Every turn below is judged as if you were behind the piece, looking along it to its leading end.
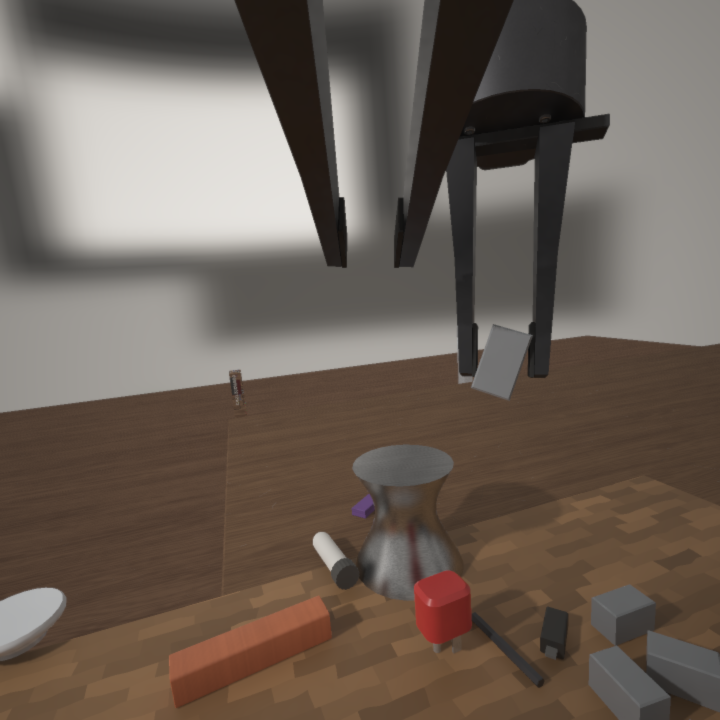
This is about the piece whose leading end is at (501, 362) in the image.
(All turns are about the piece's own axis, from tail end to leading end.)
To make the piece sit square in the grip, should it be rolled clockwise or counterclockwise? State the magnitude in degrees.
clockwise, 18°
